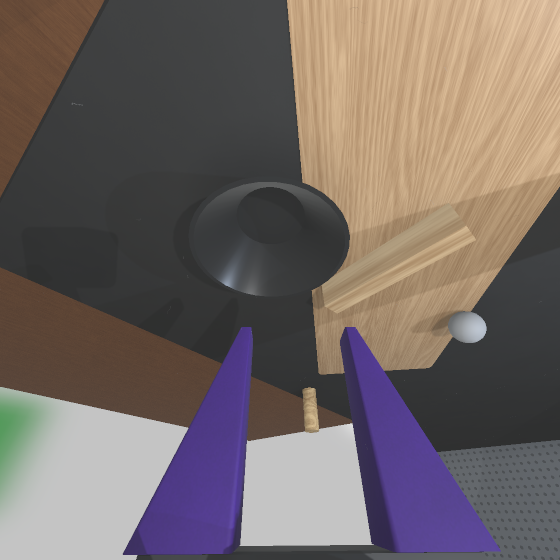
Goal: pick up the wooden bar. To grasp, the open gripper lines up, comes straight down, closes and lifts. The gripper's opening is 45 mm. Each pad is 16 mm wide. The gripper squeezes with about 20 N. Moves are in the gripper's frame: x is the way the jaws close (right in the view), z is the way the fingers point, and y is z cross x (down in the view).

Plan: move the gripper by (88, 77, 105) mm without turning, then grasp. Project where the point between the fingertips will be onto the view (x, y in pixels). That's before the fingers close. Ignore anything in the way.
(377, 278)

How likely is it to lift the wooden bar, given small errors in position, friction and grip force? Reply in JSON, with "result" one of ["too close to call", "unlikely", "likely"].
{"result": "unlikely"}
